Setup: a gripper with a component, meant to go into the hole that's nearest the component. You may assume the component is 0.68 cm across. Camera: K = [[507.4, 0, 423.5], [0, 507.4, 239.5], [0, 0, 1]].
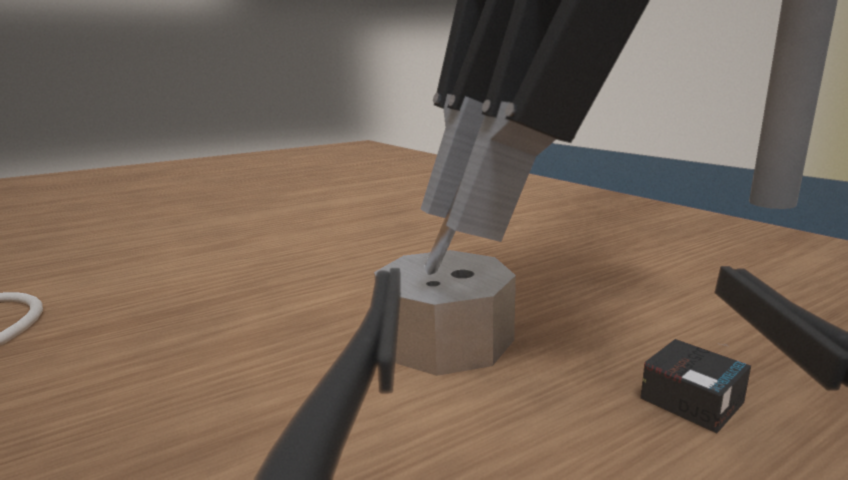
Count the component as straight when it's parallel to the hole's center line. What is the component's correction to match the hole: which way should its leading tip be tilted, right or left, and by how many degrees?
Right, 17 degrees

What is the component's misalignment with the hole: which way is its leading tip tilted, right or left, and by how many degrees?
Left, 17 degrees

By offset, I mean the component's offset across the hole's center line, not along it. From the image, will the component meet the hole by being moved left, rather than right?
No

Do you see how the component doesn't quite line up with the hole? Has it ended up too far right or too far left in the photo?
It's ended up too far left.

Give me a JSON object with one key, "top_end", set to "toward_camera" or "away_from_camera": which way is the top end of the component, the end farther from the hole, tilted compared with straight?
{"top_end": "toward_camera"}

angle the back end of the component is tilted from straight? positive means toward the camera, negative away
+30°

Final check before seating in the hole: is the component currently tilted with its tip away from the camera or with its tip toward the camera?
It is tilted with its tip 30° away from the camera.
